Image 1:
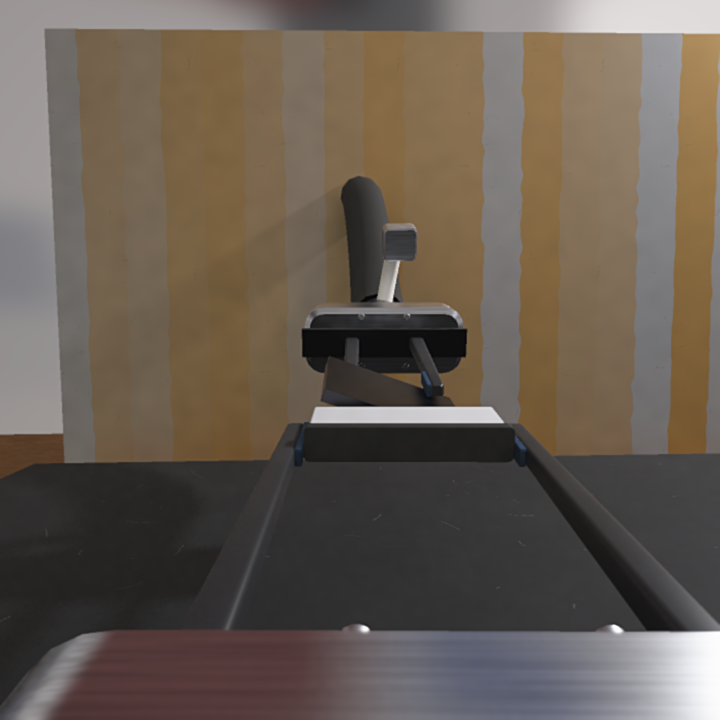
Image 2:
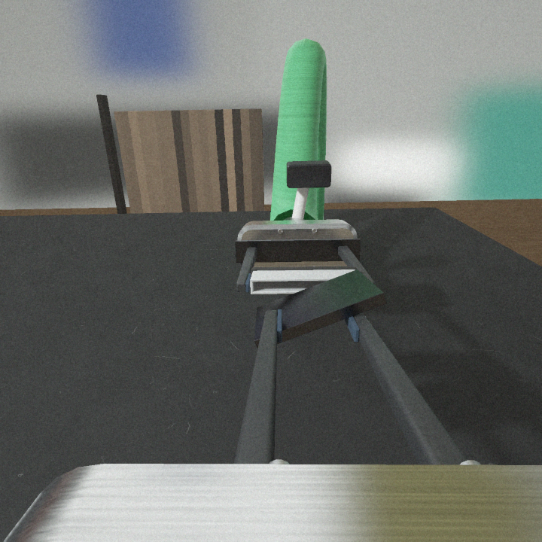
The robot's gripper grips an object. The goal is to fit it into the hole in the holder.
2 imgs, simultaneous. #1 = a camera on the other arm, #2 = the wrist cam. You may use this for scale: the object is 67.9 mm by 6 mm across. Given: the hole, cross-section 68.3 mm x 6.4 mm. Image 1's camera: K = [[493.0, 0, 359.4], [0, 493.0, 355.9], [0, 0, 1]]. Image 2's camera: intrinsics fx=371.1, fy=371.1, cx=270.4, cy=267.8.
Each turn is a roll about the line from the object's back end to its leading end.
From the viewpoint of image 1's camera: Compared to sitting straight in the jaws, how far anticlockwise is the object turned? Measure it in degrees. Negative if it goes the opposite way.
-20.3
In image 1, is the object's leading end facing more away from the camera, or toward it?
Toward
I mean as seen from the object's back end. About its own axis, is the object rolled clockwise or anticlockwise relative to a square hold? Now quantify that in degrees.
Anticlockwise, 20.3 degrees
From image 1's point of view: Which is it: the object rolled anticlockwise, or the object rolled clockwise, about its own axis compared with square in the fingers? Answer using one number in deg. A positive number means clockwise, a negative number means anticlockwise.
+20.3
